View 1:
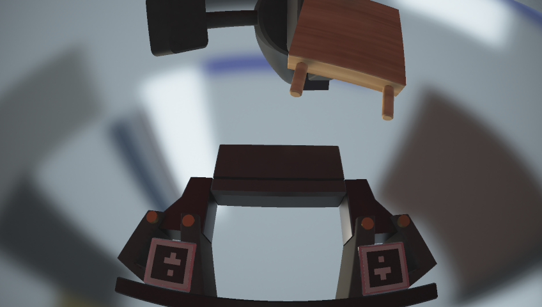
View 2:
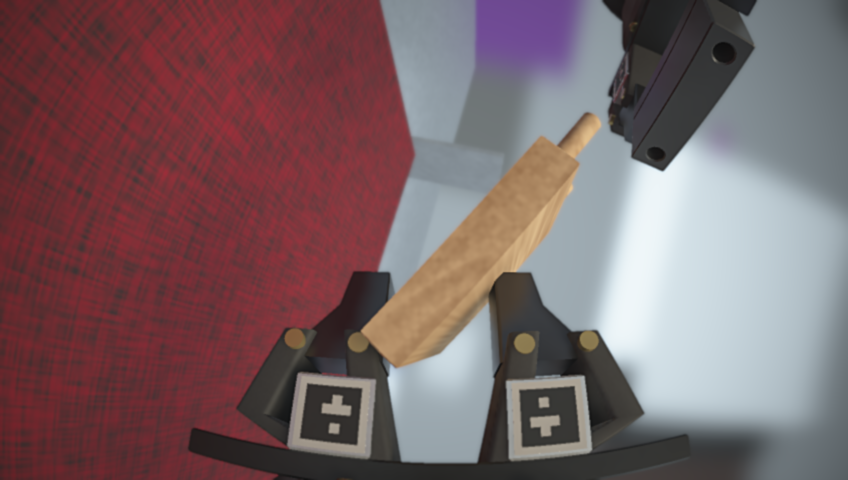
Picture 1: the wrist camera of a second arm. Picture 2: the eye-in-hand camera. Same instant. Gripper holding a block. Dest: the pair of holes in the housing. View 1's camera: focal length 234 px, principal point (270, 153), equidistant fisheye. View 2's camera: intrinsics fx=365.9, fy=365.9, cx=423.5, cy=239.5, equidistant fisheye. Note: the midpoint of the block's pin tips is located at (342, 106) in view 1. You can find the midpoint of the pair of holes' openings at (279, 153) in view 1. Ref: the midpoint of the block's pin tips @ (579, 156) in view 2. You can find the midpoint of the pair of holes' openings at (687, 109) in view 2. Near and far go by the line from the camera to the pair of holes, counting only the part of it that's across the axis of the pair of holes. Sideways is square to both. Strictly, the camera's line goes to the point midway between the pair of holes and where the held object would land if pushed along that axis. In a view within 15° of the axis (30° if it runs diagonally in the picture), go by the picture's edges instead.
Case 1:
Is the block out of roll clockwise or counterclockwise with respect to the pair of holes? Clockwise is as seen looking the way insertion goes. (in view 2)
counterclockwise
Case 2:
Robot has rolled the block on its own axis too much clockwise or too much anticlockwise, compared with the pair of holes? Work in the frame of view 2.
anticlockwise
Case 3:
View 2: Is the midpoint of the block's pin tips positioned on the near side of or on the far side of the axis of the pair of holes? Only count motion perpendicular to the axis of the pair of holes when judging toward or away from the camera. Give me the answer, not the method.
far side
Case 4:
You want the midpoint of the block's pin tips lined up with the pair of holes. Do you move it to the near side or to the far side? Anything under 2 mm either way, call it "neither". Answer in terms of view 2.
near side
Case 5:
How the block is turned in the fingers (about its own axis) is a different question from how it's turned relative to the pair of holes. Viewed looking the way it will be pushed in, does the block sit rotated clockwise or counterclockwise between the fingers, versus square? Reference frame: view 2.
counterclockwise
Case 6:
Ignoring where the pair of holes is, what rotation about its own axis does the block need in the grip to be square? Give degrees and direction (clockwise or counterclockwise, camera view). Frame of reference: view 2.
11.9° clockwise
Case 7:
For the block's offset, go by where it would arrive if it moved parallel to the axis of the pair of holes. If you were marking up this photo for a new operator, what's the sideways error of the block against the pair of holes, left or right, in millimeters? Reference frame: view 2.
Left, 30 mm
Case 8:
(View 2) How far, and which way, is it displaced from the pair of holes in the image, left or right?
30 mm left
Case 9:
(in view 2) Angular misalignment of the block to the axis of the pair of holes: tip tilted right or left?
right
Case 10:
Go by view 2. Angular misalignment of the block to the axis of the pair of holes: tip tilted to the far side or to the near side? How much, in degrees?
near side, 5.1 deg
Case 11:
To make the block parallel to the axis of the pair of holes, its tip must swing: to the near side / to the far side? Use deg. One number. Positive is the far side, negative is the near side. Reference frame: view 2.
5.1
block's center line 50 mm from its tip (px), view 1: (351, 24)
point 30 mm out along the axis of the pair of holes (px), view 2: (691, 203)
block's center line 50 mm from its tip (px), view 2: (464, 287)
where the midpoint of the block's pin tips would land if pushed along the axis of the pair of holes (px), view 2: (582, 139)
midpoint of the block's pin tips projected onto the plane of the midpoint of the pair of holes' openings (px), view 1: (346, 118)
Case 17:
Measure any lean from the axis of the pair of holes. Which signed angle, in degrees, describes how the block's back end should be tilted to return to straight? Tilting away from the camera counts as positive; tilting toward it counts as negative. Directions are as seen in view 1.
+19.6°
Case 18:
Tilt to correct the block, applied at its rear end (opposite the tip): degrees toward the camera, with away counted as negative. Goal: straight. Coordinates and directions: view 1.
-19.6°
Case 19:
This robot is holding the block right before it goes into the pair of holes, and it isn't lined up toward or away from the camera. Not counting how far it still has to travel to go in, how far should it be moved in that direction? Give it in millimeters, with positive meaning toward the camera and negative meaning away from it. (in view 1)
-17 mm
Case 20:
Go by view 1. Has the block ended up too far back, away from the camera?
No
